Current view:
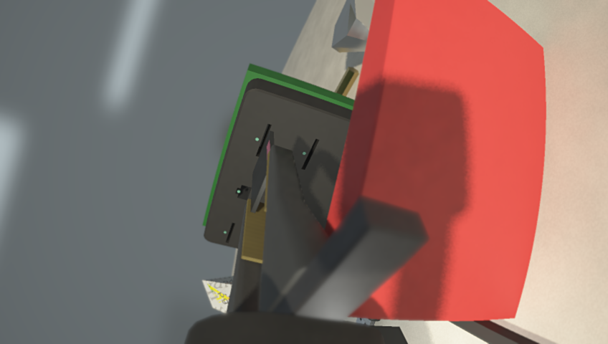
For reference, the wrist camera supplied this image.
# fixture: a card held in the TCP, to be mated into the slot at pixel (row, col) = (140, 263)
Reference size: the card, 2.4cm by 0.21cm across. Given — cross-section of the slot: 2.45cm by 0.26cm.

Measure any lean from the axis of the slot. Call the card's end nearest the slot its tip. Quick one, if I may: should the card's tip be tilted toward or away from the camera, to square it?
Toward
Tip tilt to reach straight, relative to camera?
6° toward the camera.
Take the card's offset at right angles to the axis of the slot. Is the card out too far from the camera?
No
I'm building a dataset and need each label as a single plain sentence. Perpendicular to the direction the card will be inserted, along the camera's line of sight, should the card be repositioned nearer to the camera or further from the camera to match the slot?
It should be repositioned further from the camera.
